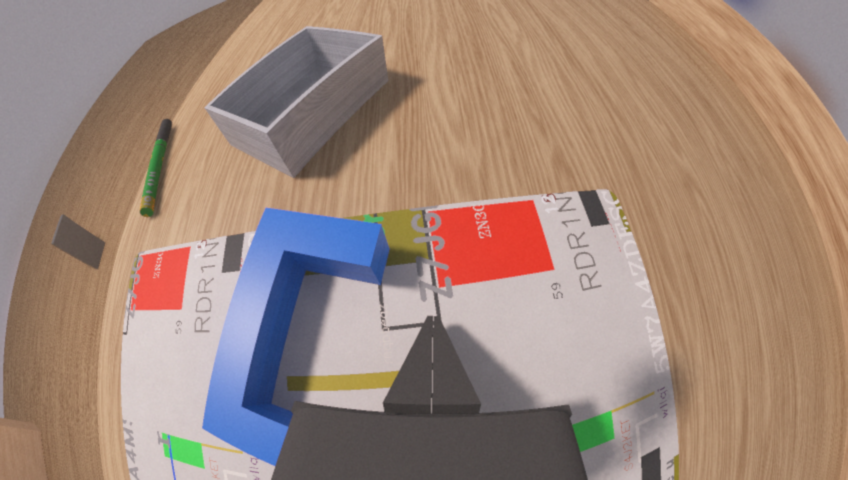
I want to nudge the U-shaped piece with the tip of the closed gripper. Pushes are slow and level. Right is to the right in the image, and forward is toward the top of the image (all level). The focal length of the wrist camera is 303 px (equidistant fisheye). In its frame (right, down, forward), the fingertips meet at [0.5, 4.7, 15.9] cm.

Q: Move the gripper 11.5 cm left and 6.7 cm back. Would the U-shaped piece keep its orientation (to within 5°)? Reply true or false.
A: false
